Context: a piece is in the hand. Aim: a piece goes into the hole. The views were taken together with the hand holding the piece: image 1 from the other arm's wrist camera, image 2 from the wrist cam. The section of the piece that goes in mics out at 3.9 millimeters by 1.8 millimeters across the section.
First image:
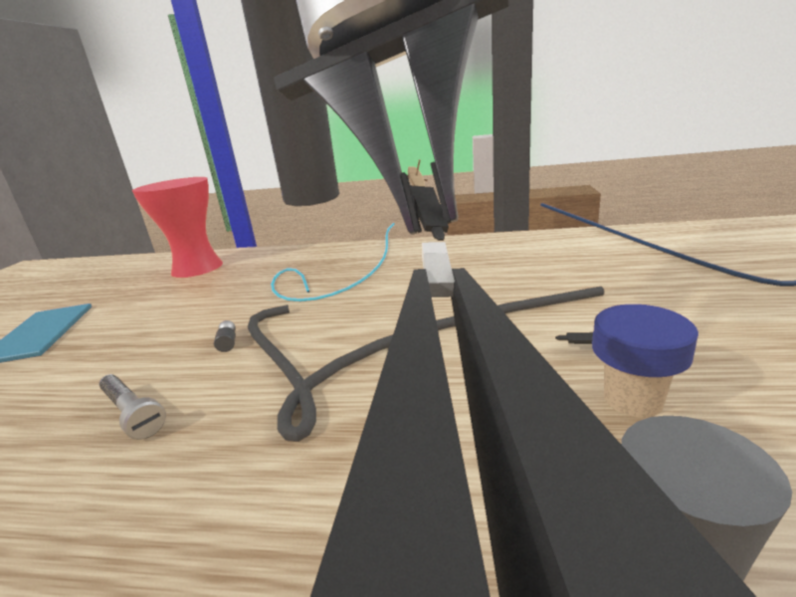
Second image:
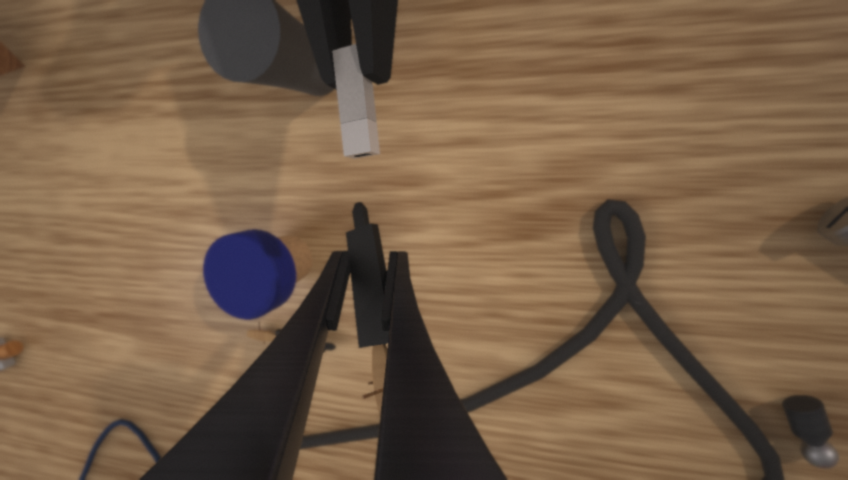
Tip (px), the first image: [441, 239]
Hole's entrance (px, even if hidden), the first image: [433, 249]
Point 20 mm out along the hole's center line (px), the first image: [428, 224]
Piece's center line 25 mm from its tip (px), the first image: [425, 200]
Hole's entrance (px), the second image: [362, 155]
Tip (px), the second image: [357, 202]
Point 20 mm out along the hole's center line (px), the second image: [371, 241]
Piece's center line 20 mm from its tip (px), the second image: [370, 284]
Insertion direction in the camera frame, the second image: [-0.10, -0.99, -0.04]
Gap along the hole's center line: 11 mm
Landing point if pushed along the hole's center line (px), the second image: [353, 158]
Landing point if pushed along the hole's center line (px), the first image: [444, 254]
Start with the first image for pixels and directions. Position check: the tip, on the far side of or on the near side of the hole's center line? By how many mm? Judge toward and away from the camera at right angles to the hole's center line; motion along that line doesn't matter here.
2 mm to the far side
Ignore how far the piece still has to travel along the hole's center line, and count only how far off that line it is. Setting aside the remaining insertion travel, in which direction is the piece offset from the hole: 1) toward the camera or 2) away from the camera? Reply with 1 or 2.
2
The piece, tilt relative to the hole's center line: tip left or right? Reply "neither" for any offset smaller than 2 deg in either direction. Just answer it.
Right
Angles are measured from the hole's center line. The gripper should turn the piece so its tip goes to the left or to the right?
So the tip goes to the left.
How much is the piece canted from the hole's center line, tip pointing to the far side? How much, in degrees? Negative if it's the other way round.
12
